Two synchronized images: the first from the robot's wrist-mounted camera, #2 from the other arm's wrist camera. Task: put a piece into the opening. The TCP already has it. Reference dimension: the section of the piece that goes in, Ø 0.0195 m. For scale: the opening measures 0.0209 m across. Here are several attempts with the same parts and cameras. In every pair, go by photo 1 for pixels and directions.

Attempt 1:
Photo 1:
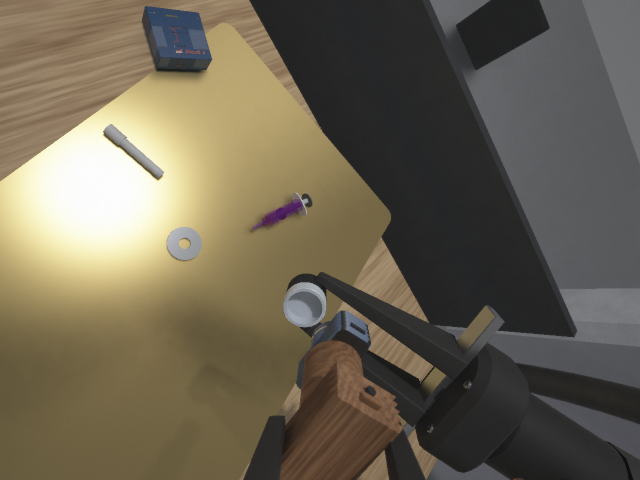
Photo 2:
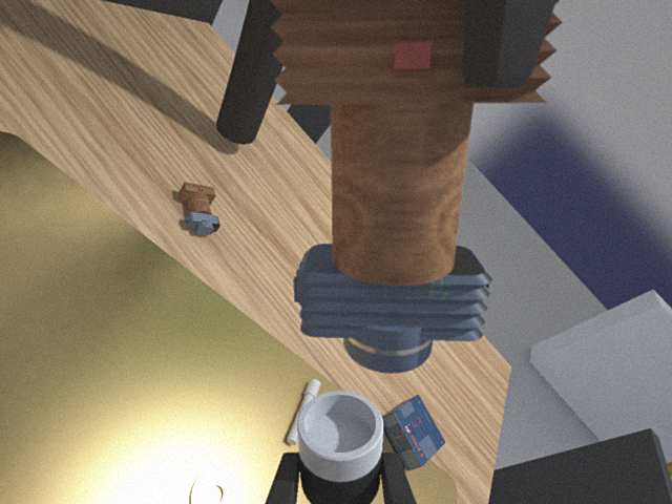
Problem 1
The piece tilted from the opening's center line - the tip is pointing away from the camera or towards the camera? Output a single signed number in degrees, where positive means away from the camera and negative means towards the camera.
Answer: 0
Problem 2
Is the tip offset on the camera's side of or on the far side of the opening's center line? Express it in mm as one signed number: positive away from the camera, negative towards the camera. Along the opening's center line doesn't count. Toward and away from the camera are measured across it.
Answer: -4
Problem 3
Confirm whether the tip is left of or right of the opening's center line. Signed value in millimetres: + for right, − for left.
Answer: 16
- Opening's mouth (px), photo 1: [304, 308]
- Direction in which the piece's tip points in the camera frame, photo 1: [0.03, -0.27, 0.96]

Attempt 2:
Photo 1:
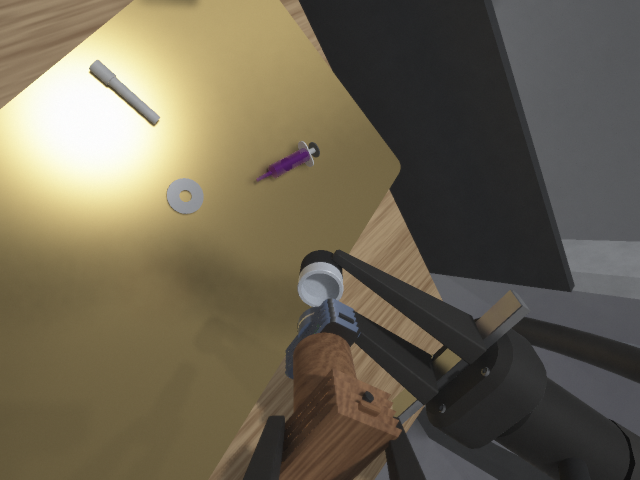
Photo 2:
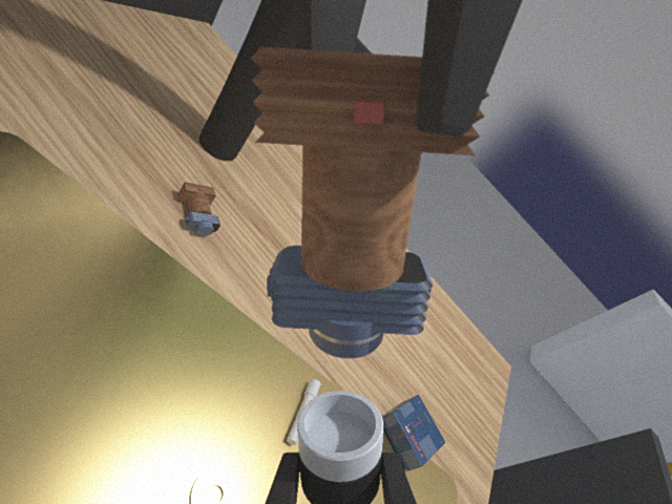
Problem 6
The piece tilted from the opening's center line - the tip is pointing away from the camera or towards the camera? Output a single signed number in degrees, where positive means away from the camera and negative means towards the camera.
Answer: 1
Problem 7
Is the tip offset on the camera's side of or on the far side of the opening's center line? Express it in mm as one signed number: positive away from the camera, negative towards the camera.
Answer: -2
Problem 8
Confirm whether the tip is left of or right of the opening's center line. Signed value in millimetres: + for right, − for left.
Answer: 0
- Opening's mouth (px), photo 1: [320, 289]
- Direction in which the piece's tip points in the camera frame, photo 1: [-0.07, -0.43, 0.90]

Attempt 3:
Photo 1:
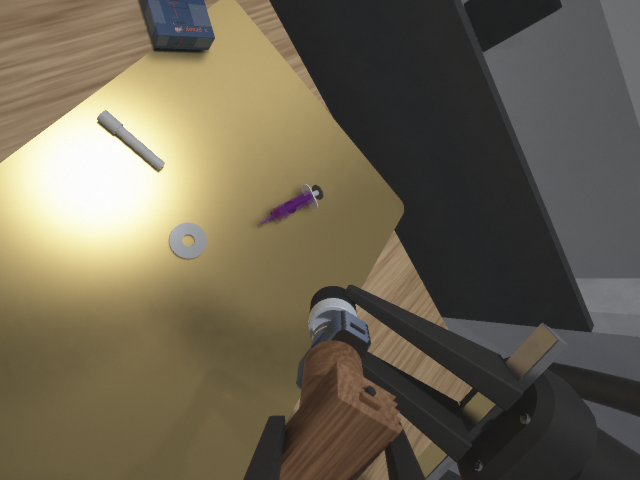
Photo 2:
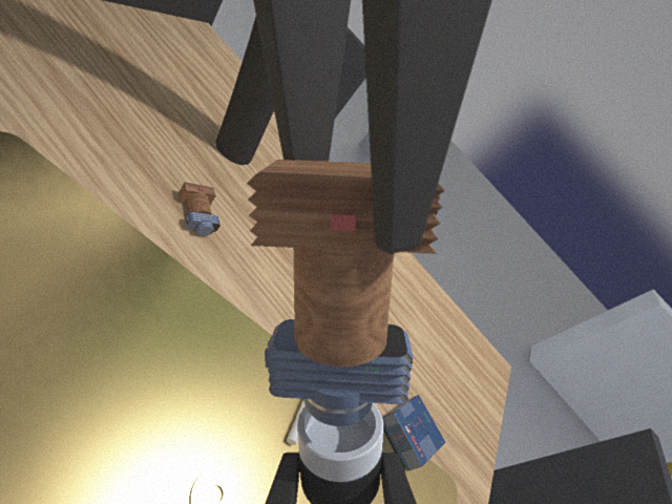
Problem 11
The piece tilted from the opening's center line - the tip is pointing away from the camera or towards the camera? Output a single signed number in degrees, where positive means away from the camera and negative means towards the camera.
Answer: 2
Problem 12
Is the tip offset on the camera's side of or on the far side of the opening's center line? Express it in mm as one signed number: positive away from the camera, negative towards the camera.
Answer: 0
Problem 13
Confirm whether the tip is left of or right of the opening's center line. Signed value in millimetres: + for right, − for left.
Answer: 0
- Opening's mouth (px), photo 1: [333, 328]
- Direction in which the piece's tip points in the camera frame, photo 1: [0.03, -0.27, 0.96]
